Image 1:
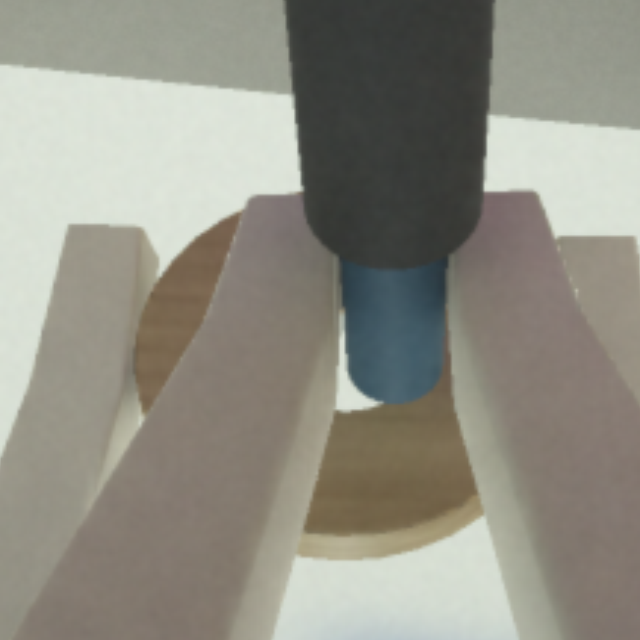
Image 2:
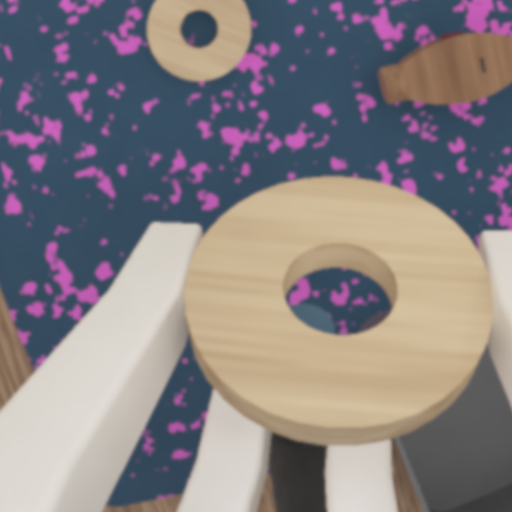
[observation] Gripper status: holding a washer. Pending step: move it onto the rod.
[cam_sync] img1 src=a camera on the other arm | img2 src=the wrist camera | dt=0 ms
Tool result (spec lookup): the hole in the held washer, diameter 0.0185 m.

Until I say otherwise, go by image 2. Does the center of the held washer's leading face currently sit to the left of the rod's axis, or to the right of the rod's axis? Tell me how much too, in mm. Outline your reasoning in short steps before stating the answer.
Leading end at (337, 310), rod at (301, 330)
Gap along the axis ≈ 1.3 mm
Pushed straight on, it lands at (337, 315)
Its miss has a component of 36.3 px right
Scale that way ≈ 5.98 px/mm
Offset = 36.3 / 5.98 = 6.1 mm
=> right, 6.1 mm

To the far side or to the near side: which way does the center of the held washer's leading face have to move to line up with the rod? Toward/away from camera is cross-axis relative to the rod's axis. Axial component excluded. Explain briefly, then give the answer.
Image 2: leading end at (337, 310), rod at (301, 330)
Image 1: leading end at (345, 344), rod at (394, 363)
Let g be the gap along the axis, d the offset away from image 2's camera, and s the offset to the right in image 2
s ≈ 6.1 mm
In image 2 it looks 3.1 mm out along the axis: 0.55 g + 0.84 d - 0.04 s = 3.1
In image 1 it looks -2.3 mm out along the axis: 0.55 g - 0.83 d - 0.08 s = -2.3
Solving: g = 1.4 mm, d = 3.1 mm
=> near side

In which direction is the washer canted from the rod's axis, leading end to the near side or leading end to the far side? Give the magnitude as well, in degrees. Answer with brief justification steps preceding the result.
Leading end at (337, 310)
10 mm back along its center line: (341, 274)
If it were straight, that would be at (338, 274)
The difference has a component of 0.3 px to the near side
At about 5.05 px/mm, that's 0.3 / 5.05 = 0.1 mm
Its tail end leans asin(0.1 / 10) = 1° that way, so its leading end points to the far side
=> far side, 1 degree

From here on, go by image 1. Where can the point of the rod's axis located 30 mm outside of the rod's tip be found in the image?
(395, 483)

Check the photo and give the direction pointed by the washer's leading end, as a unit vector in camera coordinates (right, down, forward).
[-0.02, -0.74, -0.67]

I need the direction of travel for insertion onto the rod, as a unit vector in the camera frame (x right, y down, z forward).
[-0.07, -0.74, -0.67]

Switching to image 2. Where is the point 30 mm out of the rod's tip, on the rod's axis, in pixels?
(296, 208)

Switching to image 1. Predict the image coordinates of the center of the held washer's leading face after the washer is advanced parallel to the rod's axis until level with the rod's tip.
(345, 337)

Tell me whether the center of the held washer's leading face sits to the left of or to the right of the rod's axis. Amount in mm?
left, 5.6 mm

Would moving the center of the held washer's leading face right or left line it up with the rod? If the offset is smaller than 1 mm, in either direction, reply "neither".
right
